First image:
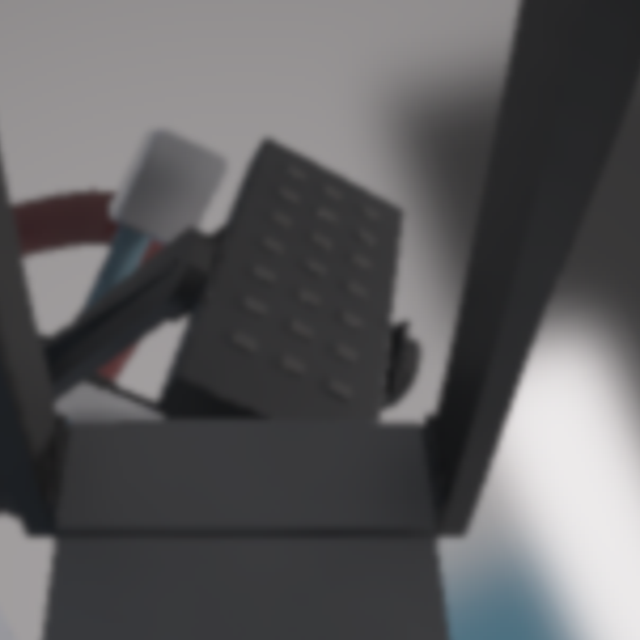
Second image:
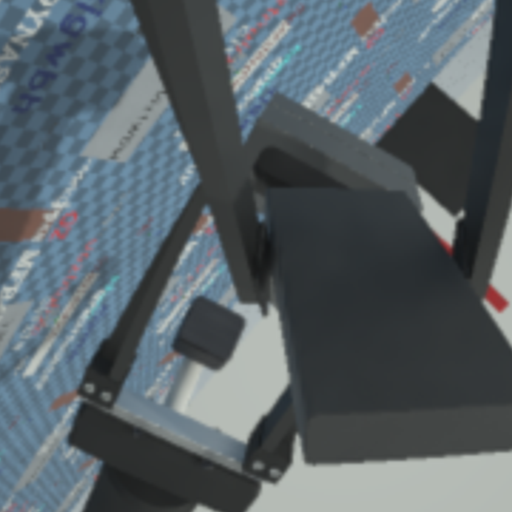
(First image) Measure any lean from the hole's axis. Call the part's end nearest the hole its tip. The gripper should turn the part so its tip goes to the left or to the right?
So the tip goes to the right.
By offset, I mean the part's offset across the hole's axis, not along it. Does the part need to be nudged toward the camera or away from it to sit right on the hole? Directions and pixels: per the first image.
Toward it
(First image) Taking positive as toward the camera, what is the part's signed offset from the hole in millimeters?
-4.2 mm
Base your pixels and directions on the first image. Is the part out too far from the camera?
Yes
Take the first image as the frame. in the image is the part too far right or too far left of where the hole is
too far right
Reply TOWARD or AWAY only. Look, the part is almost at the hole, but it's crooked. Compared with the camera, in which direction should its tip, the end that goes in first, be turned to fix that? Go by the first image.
AWAY
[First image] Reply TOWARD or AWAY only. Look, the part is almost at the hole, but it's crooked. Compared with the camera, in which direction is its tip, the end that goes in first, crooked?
TOWARD
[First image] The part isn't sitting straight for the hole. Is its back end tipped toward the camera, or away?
Away
